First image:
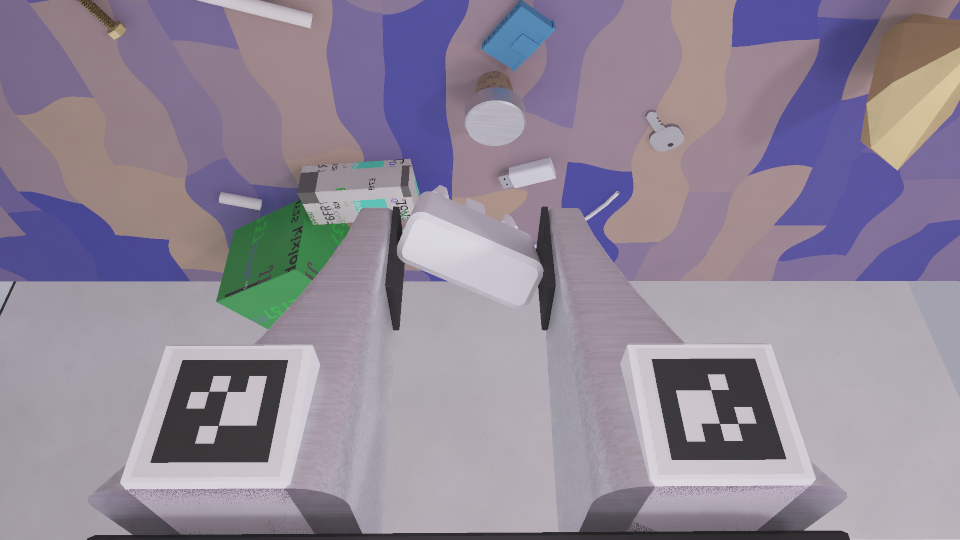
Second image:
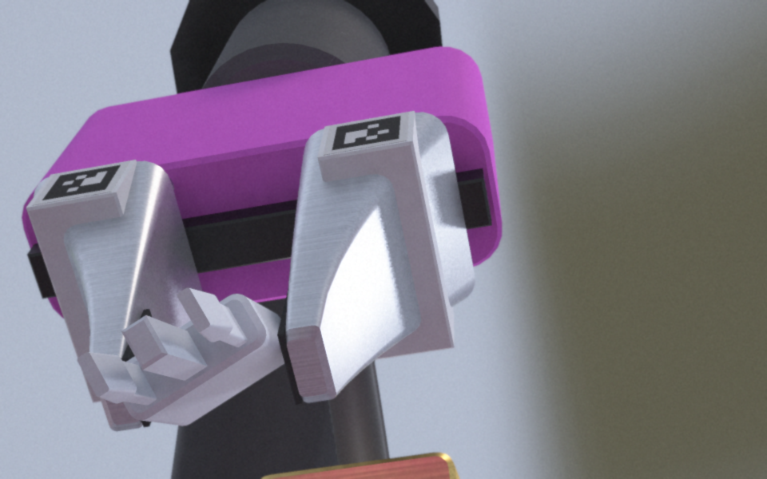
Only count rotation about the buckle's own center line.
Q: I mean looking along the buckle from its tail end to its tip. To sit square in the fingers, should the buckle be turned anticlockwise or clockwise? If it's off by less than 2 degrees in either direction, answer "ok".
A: Anticlockwise
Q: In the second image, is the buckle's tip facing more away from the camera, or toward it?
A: Toward
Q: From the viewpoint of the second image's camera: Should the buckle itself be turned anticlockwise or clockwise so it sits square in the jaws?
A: Clockwise
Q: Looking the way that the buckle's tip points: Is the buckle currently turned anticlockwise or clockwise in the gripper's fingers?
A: Clockwise
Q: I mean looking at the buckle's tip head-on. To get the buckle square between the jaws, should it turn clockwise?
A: Yes
